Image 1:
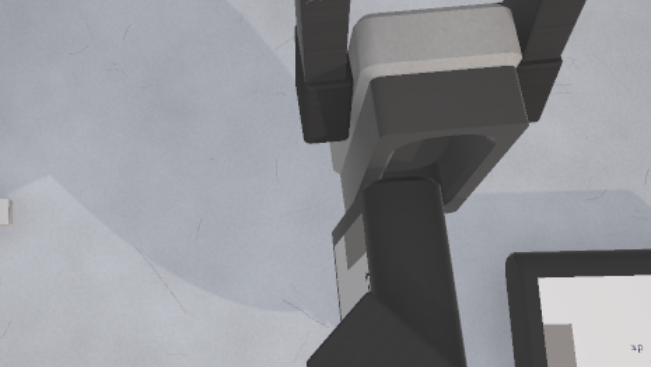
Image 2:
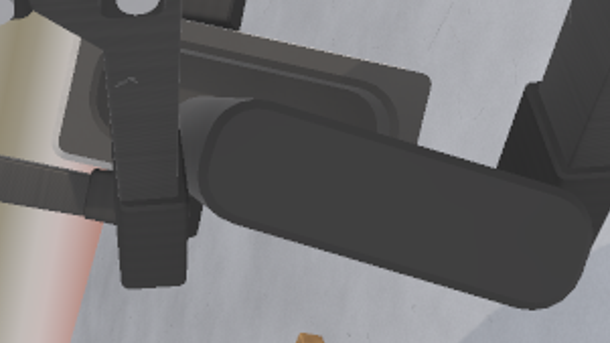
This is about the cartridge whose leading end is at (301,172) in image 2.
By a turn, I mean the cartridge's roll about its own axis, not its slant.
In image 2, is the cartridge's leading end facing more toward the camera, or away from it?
Away
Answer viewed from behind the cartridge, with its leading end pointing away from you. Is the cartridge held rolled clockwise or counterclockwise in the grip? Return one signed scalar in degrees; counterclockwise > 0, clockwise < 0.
-21
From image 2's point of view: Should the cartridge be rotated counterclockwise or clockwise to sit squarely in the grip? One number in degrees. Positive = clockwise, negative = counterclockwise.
-21
